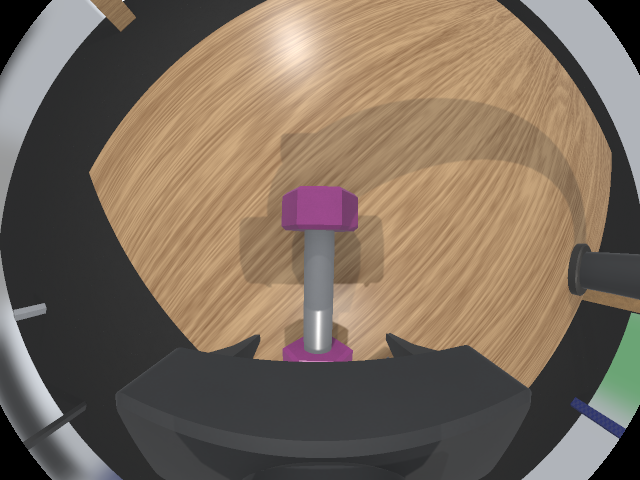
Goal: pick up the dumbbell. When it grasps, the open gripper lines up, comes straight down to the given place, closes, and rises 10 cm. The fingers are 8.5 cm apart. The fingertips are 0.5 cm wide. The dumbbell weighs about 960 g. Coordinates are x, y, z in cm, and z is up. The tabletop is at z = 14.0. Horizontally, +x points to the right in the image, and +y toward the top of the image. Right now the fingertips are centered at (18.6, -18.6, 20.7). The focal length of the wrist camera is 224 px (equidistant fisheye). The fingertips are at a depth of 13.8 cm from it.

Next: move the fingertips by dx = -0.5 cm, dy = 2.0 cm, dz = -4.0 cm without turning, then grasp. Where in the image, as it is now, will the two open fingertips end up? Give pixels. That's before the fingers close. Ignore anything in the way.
(265, 294) and (367, 294)

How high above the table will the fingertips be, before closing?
2.6 cm

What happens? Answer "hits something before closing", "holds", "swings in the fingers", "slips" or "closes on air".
holds

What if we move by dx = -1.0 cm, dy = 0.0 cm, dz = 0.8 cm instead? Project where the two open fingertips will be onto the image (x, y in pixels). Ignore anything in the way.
(242, 340) and (373, 342)

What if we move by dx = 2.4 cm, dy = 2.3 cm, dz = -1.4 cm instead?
(296, 301) and (414, 297)
